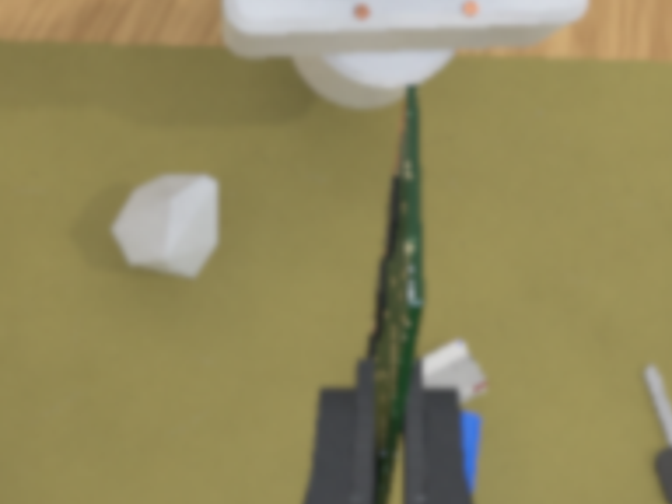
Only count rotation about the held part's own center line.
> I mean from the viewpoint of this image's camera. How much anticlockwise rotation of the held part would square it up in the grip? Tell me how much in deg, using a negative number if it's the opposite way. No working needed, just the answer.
6
